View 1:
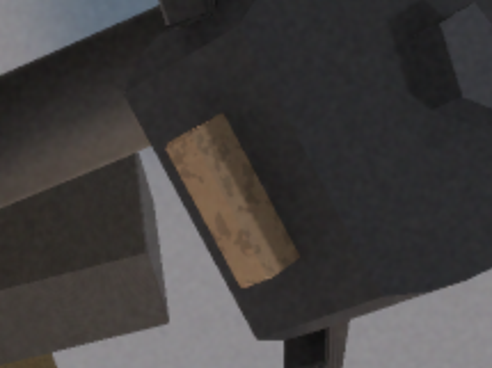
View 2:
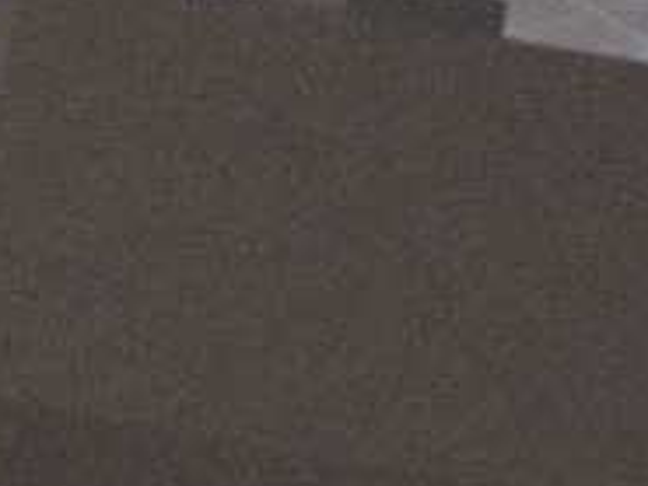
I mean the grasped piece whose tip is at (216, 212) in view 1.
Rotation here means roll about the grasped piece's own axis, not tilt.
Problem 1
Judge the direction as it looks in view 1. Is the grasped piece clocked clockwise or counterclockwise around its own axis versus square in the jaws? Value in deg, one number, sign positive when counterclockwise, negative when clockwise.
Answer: 13
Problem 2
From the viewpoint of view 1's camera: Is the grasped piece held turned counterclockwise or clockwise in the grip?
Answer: Counterclockwise
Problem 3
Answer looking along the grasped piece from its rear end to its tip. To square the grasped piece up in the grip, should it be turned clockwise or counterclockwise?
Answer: Counterclockwise
